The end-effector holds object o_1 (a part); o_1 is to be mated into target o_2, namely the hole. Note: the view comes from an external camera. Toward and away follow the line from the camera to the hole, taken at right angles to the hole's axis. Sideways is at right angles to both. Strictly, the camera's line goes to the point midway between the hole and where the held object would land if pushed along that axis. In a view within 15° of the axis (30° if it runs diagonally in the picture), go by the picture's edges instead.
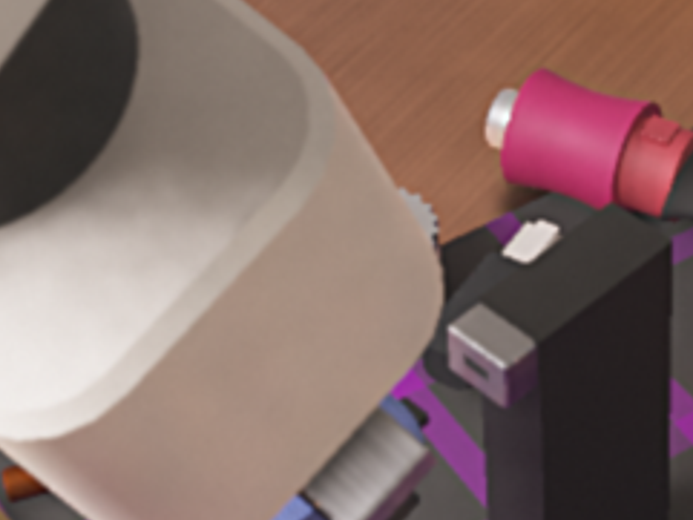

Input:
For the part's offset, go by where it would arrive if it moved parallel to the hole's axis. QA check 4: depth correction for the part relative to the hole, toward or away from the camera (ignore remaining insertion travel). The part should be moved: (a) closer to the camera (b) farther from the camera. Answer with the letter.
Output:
b
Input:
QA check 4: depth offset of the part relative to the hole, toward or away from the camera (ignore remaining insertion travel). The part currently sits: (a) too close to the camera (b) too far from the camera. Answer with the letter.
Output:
a
